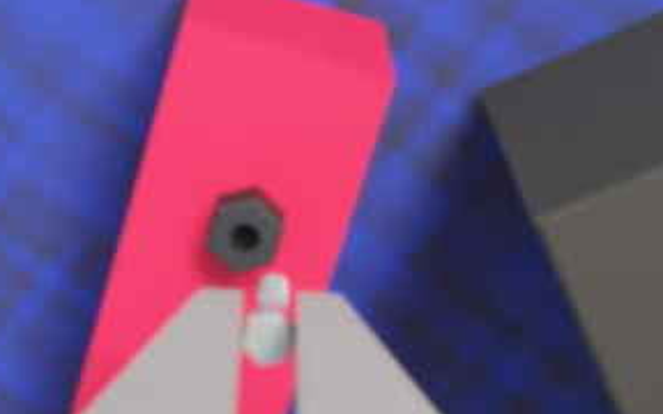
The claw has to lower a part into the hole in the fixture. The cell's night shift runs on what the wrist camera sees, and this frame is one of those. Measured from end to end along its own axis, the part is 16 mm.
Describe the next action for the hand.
Tilt the part's rear end 3 degrees away from the viewer, pivoting on its tip. Shift the part 3.2 mm to the left and 1.4 mm toward the viewer. Then push it straight in.
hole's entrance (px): (245, 238)
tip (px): (273, 288)
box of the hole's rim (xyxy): [229, 223, 260, 252]
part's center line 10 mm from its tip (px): (270, 320)
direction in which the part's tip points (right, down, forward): [0.10, -0.26, 0.96]
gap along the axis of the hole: 10.7 mm
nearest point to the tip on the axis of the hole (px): (242, 273)
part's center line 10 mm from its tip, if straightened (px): (272, 325)
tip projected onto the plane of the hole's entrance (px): (274, 251)
